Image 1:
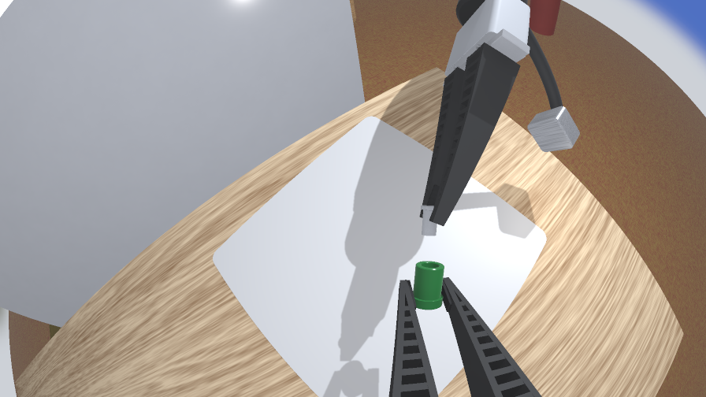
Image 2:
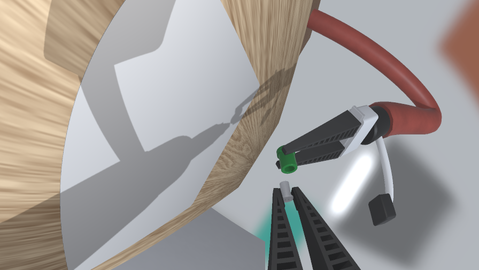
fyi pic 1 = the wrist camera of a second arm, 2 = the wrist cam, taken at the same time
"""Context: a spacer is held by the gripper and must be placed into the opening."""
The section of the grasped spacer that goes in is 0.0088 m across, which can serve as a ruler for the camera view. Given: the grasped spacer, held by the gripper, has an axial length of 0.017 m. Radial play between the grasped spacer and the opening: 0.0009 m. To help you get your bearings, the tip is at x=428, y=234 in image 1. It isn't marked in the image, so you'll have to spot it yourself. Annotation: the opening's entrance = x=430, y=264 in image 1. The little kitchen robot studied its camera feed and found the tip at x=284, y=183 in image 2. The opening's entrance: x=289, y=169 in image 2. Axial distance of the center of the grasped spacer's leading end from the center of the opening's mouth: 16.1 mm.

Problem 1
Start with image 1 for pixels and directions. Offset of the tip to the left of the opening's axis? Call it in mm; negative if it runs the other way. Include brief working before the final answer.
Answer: Tip at x=428, y=234, opening at x=430, y=264
Gap along the axis ≈ 16.1 mm
Pushed straight in, it lands at x=426, y=260
Its miss has a component of 3.8 px left
Scale that way ≈ 1.68 px/mm
Offset = 3.8 / 1.68 = 2.3 mm
Answer: 2.3
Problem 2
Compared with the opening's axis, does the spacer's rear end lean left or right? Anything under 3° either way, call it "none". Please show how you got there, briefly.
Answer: Tip at x=428, y=234
10 mm back along its center line: x=430, y=217
If it were straight, that would be at x=429, y=217
The difference has a component of 0.2 px right
At about 1.68 px/mm, that's 0.2 / 1.68 = 0.1 mm
Its rear end leans asin(0.1 / 10) = 1° that way, so its tip points left
Answer: none
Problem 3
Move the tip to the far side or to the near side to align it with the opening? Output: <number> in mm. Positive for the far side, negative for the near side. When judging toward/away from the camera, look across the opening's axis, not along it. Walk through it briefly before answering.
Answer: Image 1: tip at x=428, y=234, opening at x=430, y=264
Image 2: tip at x=284, y=183, opening at x=289, y=169
Let g be the gap along the axis, d the offset away from image 1's camera, and s the offset to the right in image 1
s ≈ -2.3 mm
In image 1 it looks 17.7 mm out along the axis: 0.96 g + 0.29 d = 17.7
In image 2 it looks -7.5 mm across the axis (right is positive): -0.75 d + 0.66 s = -7.5
Solving: g = 16.0 mm, d = 8.0 mm
Answer: -8.0
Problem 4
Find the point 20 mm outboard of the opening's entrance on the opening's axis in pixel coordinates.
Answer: x=433, y=230
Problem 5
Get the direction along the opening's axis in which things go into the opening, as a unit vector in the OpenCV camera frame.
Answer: [-0.03, 1.00, 0.05]
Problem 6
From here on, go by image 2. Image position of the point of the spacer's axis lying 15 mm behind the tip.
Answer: x=286, y=197
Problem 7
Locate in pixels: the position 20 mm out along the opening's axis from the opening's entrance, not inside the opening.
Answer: x=293, y=186
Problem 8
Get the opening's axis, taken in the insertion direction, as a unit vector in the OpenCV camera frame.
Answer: [-0.01, -0.70, 0.71]
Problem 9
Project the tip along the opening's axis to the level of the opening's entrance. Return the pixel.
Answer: x=281, y=169
